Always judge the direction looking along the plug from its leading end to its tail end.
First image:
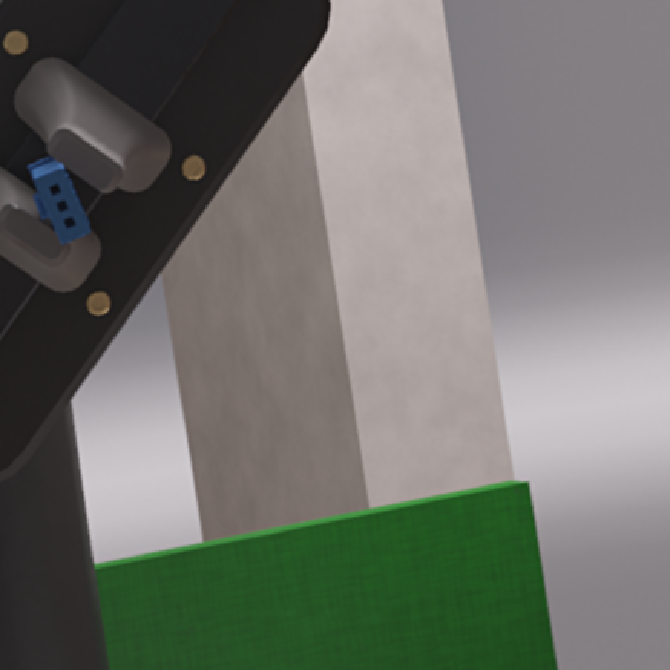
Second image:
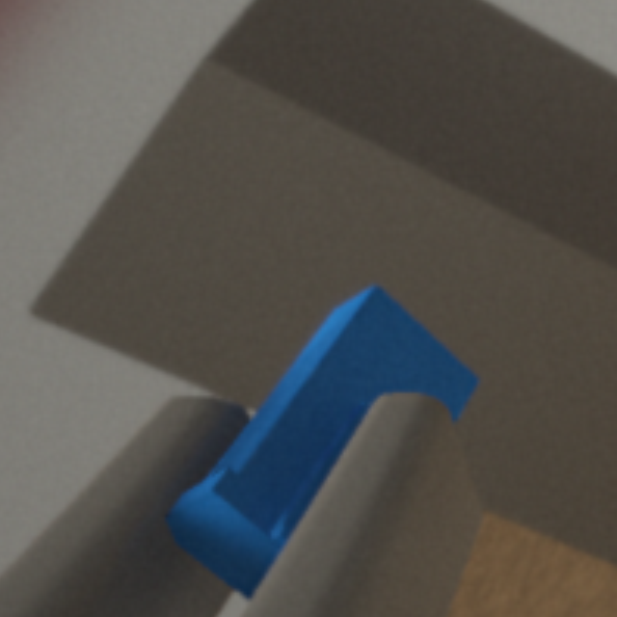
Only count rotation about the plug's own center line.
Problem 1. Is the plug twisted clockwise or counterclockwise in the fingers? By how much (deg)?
clockwise, 32 deg

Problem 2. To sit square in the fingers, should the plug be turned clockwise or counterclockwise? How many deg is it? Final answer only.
counterclockwise, 32 deg
